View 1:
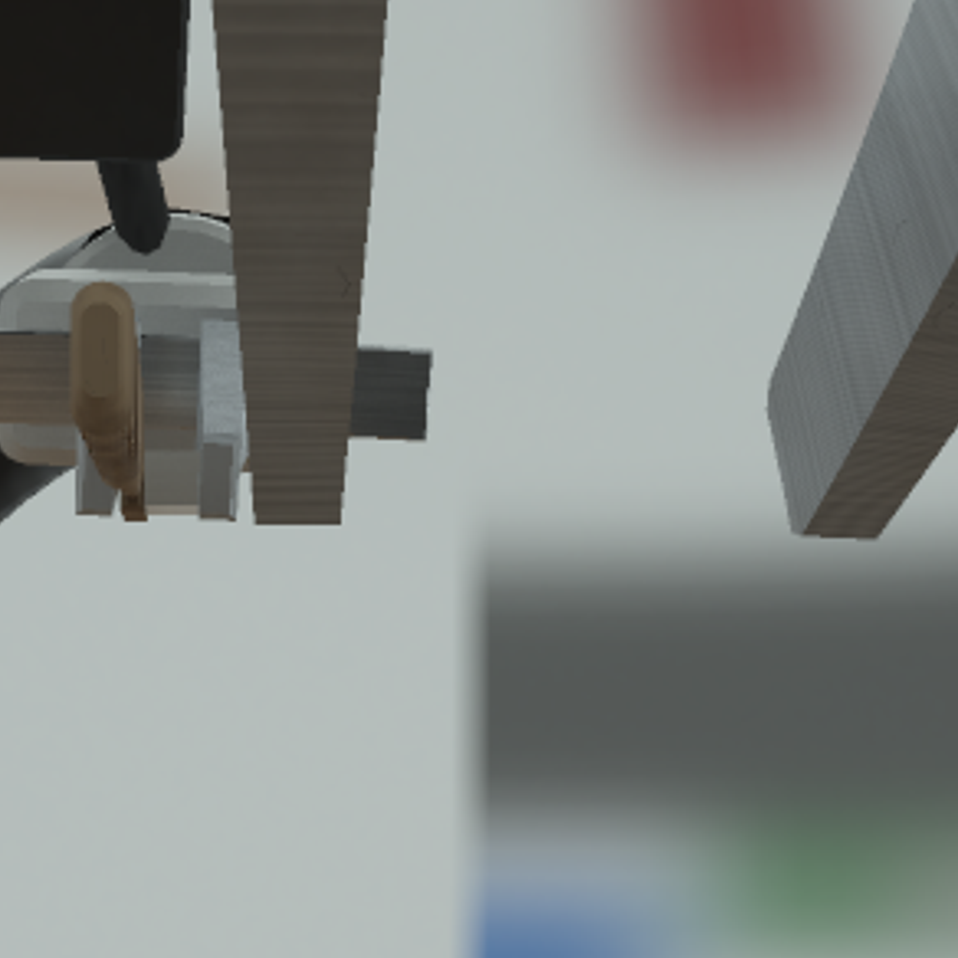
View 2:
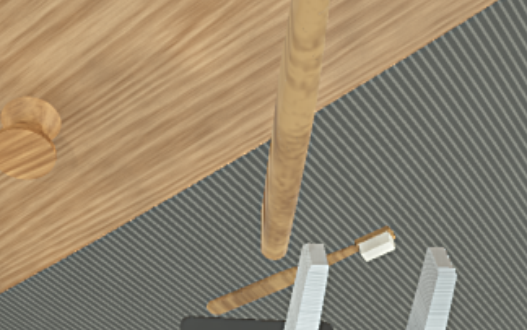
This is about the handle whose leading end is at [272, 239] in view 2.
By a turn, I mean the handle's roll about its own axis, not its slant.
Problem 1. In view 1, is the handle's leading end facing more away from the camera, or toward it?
toward
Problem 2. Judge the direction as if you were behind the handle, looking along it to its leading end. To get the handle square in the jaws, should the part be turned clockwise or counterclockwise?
counterclockwise
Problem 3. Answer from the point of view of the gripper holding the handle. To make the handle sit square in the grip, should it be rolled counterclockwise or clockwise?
counterclockwise
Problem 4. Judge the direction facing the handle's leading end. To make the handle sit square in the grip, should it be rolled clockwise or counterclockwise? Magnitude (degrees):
3 degrees clockwise
